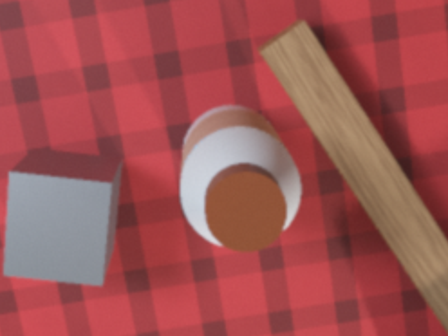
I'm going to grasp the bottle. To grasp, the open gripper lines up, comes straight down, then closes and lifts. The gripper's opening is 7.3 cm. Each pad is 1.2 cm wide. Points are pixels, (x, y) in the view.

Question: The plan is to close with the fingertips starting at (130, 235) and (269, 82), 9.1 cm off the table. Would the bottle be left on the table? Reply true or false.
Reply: true
